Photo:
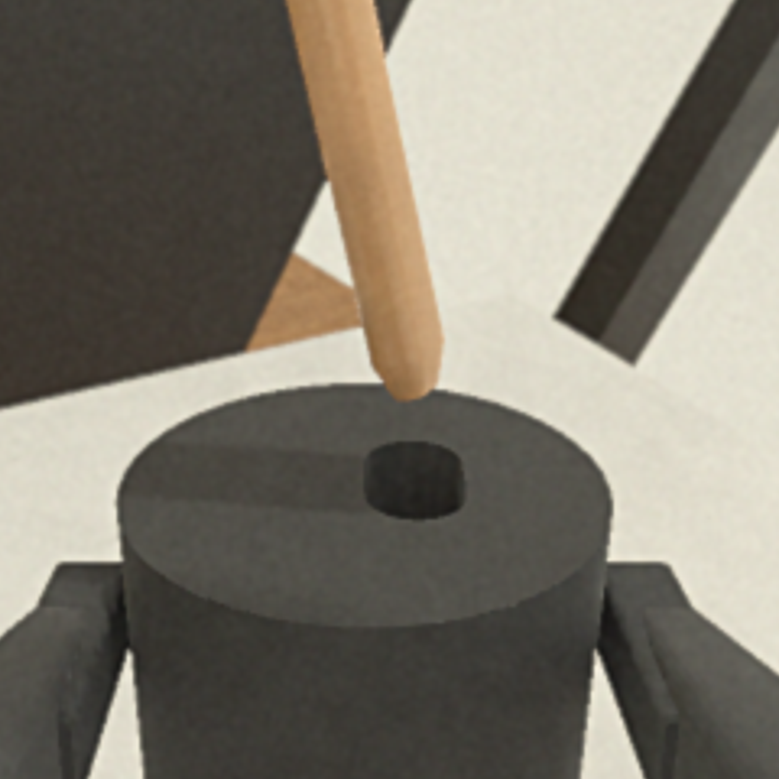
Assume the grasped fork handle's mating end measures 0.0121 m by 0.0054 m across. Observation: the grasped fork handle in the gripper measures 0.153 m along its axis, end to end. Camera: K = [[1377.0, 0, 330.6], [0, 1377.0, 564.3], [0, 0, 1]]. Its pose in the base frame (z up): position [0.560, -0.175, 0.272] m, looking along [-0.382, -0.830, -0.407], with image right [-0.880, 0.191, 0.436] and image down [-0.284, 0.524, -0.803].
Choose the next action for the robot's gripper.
Tilt the grasped fork handle's rear end 14 deg to the right and 13 deg nearer to the camera, pivoting on its leading end. Turn it 19 deg anticlockwise, as seen from its rear end. Then guide it straight in.

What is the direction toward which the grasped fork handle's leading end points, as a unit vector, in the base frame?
[-0.58, 0.28, -0.76]

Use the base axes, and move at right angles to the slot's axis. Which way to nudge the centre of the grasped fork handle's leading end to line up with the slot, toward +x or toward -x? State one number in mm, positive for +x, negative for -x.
0.0

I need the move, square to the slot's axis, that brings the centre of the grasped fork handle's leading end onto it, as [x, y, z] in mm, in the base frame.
[0.0, 0.0, 0.0]
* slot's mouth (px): [414, 478]
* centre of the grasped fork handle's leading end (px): [417, 391]
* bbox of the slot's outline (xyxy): [363, 441, 466, 520]
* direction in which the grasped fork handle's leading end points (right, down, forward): [0.23, 0.92, 0.30]
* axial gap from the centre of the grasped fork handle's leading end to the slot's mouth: 10.0 mm
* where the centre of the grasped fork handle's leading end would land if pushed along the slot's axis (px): [414, 478]
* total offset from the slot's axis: 0.0 mm
